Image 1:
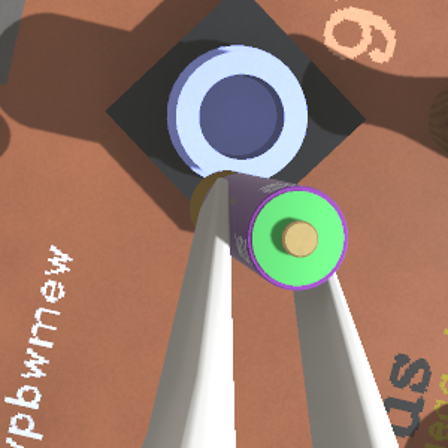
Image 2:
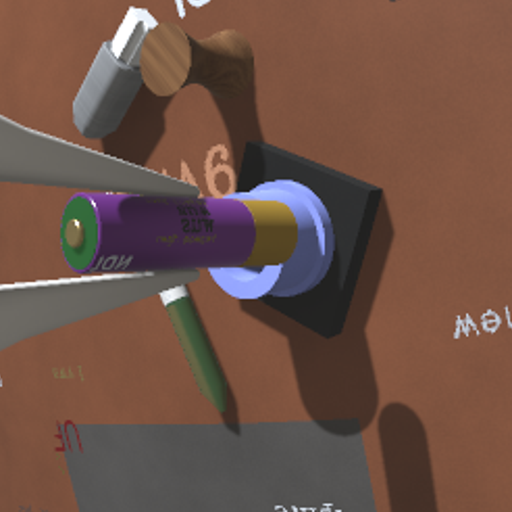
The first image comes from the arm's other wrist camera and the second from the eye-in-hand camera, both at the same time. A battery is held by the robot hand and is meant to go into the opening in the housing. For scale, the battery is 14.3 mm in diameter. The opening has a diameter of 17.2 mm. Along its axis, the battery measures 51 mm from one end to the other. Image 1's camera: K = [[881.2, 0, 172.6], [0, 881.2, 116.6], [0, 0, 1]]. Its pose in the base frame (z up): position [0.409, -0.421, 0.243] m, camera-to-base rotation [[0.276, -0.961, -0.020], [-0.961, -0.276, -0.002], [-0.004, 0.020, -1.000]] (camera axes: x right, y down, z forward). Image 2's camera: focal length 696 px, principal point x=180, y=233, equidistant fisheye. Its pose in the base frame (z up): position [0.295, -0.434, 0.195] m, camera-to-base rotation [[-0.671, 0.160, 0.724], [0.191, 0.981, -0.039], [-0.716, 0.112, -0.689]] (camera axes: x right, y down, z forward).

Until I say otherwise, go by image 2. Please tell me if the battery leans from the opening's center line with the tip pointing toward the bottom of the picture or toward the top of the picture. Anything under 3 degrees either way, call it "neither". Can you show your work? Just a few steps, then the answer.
Tip at x=275, y=233
50 mm back along its center line: x=78, y=233
If it were straight, that would be at x=94, y=265
The difference has a component of 35.7 px toward the top of the picture
At about 5.76 px/mm, that's 35.7 / 5.76 = 6.2 mm
Its tail end leans asin(6.2 / 50) = 7° that way, so its tip points toward the bottom of the picture
=> Down

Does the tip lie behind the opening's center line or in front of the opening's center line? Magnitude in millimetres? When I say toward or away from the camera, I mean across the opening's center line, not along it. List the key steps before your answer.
Tip at x=275, y=233, opening at x=240, y=246
Gap along the axis ≈ 7.5 mm
Pushed straight in, it lands at x=295, y=229
Its miss has a component of 56.7 px toward the viewer
Scale that way ≈ 3.23 px/mm
Offset = 56.7 / 3.23 = 17.6 mm
=> In front, 17.6 mm

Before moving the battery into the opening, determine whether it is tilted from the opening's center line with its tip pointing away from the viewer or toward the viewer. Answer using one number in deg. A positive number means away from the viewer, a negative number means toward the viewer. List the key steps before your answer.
Tip at x=275, y=233
50 mm back along its center line: x=78, y=233
If it were straight, that would be at x=94, y=265
The difference has a component of 12.7 px away from the viewer
At about 3.34 px/mm, that's 12.7 / 3.34 = 3.8 mm
Its tail end leans asin(3.8 / 50) = 4° that way, so its tip points toward the viewer
=> -4
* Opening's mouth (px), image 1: x=241, y=116
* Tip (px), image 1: x=226, y=207
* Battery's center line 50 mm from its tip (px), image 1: x=298, y=238
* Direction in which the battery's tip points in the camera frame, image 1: [-0.14, 0.02, 0.99]
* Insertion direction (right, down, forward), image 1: [0.00, -0.02, 1.00]
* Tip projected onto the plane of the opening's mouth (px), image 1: x=224, y=202

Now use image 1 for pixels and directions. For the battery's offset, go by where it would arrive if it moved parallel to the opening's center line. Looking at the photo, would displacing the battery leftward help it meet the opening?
No

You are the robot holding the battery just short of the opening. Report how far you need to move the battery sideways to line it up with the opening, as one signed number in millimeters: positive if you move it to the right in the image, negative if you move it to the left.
+3.5 mm
